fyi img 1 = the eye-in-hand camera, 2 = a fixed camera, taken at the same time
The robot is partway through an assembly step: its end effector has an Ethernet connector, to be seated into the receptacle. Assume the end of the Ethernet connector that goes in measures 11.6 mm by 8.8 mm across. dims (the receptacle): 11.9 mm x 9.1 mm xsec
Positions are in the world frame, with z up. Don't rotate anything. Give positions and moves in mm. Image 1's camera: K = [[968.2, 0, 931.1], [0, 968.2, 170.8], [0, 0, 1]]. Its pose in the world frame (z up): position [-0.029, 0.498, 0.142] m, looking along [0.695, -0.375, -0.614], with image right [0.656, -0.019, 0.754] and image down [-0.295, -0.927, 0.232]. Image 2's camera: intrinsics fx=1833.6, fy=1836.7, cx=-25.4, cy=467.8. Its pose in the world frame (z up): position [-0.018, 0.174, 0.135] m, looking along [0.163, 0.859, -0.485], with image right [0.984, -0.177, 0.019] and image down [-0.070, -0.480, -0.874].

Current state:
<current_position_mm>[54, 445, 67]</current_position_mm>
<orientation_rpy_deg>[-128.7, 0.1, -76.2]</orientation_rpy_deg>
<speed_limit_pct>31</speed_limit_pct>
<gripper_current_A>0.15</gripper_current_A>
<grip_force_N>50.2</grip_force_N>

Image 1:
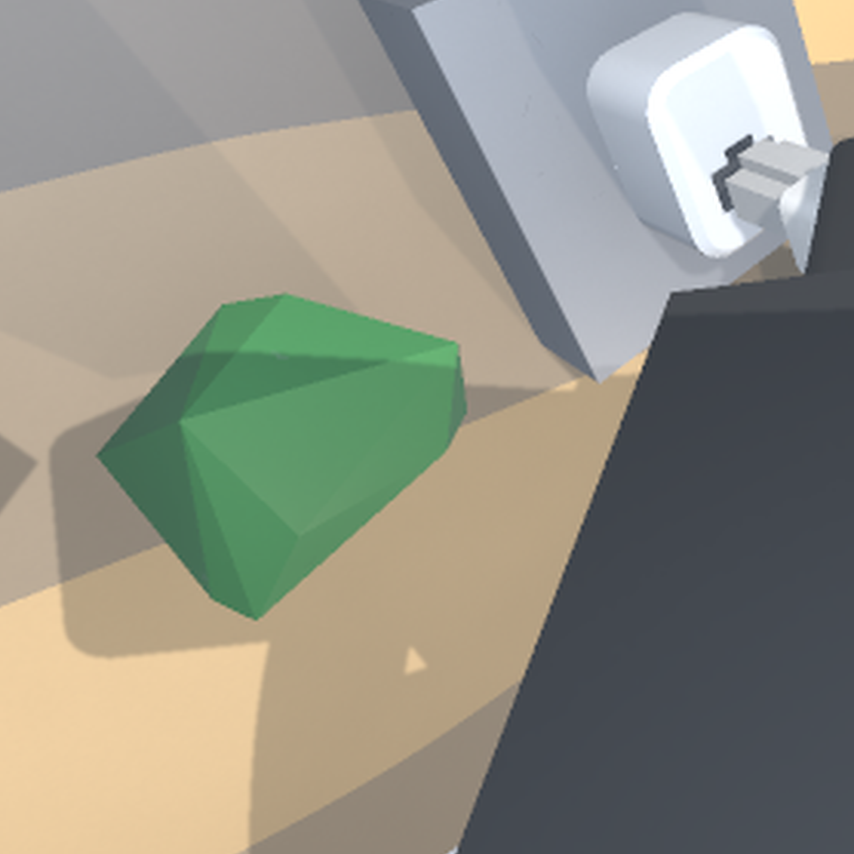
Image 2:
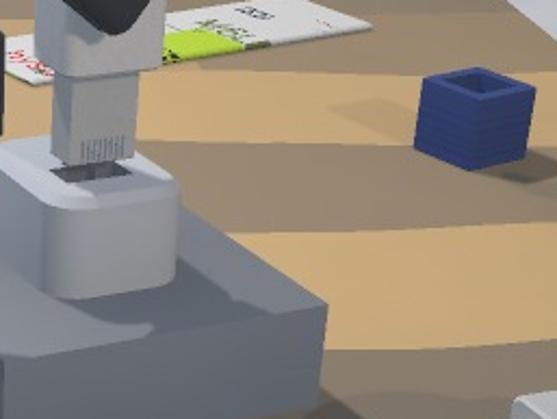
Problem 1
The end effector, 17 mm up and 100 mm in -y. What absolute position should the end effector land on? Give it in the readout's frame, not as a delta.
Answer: [54, 345, 84]

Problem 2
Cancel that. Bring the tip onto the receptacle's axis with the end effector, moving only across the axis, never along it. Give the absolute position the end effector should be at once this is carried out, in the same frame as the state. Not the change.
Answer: [54, 445, 67]
